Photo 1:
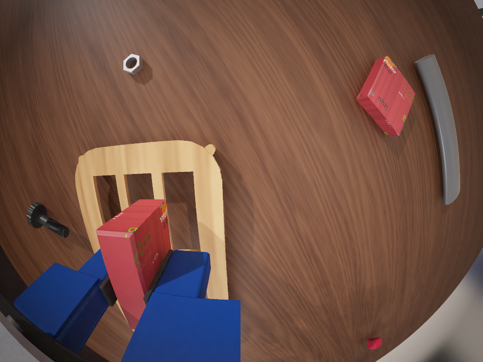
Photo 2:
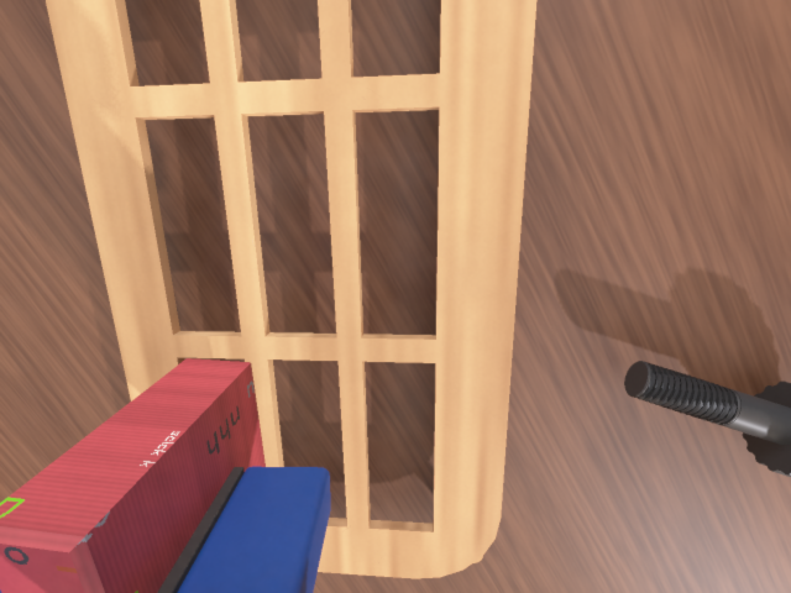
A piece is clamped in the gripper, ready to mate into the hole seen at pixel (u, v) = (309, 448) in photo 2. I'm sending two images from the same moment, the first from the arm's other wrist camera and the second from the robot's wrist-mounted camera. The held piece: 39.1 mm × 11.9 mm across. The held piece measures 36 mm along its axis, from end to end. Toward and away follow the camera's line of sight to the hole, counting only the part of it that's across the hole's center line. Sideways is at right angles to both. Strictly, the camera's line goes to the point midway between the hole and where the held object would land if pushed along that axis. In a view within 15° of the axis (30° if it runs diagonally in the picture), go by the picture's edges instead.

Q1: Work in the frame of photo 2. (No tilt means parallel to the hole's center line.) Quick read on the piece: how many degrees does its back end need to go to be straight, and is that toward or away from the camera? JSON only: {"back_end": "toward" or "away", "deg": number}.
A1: {"back_end": "toward", "deg": 5}

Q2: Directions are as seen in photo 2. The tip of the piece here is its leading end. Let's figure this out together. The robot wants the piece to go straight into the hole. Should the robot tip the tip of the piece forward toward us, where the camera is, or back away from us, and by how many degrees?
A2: Back away from us, 5 degrees.

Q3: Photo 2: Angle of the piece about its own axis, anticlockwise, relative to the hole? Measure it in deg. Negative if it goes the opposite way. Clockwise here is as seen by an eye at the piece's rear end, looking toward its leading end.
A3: -1

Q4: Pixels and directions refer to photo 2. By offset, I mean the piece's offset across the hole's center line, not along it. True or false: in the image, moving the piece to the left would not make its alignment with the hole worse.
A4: False

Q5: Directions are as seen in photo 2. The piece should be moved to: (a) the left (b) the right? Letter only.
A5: b
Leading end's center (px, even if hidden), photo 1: [158, 240]
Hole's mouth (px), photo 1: [143, 215]
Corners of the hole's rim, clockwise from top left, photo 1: [123, 174], [151, 173], [163, 251], [138, 250]
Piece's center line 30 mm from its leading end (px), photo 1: [135, 280]
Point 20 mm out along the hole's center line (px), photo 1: [126, 234]
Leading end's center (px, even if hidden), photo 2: [236, 447]
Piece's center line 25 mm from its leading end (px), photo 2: [147, 571]
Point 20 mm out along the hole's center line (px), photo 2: [277, 517]
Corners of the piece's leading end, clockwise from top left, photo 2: [196, 360], [249, 364], [271, 522], [226, 517]
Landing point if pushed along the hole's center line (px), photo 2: [260, 416]
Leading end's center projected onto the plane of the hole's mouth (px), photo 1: [164, 229]
